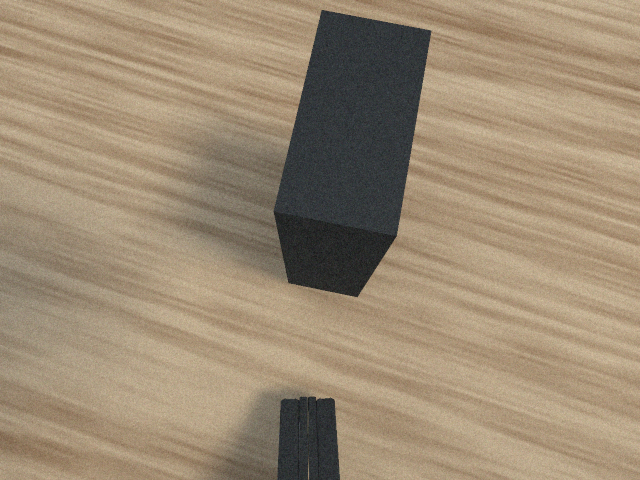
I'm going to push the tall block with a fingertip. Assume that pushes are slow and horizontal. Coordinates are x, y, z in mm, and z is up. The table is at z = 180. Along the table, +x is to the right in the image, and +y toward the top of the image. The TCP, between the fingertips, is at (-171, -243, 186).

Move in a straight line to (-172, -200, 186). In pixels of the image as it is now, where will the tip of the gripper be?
(307, 251)

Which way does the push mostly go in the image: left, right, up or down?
up

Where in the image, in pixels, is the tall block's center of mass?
(343, 185)

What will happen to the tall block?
It slides, and turns clockwise by about 5° (seen from above).
